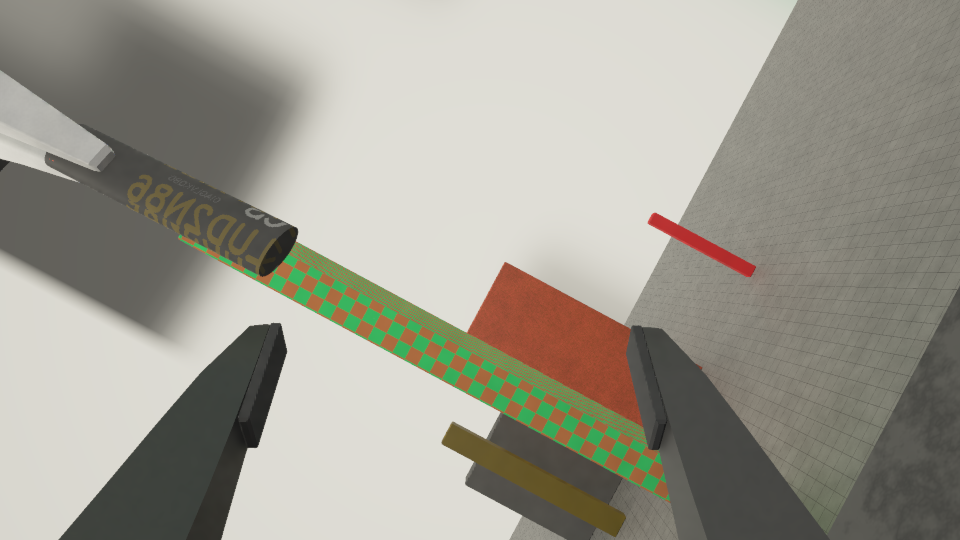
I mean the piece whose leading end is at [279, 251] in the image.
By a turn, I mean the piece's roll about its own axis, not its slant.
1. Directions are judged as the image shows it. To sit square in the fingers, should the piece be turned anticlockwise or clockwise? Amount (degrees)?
Anticlockwise, 6°
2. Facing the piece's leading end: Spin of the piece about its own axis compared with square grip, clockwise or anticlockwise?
Clockwise
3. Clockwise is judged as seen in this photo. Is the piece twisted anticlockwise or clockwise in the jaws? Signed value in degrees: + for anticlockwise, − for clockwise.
-6
